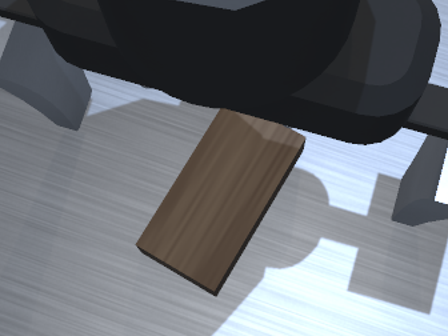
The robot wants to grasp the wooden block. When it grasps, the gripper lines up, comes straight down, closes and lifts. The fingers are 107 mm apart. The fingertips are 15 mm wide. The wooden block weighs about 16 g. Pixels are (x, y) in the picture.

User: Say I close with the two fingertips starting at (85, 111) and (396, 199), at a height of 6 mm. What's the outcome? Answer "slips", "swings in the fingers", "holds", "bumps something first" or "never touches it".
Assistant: holds
